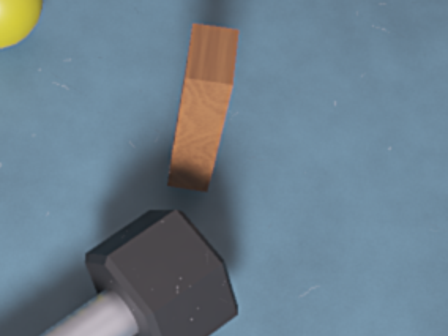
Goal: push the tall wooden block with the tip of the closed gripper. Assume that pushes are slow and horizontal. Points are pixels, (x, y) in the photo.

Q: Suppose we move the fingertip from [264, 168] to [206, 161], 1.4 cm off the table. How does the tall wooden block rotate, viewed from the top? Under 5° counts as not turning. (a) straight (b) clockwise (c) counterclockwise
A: b
